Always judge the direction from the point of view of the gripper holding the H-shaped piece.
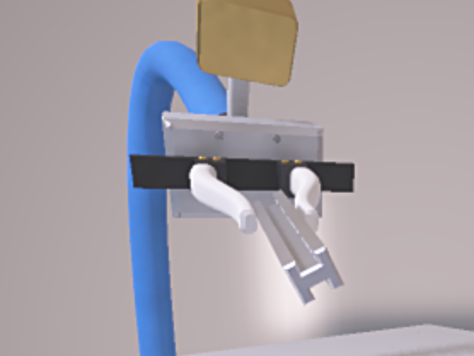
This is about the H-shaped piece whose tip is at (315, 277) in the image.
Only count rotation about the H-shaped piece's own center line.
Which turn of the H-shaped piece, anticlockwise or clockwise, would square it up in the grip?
Anticlockwise

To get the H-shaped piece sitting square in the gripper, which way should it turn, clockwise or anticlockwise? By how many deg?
Anticlockwise, 26 degrees
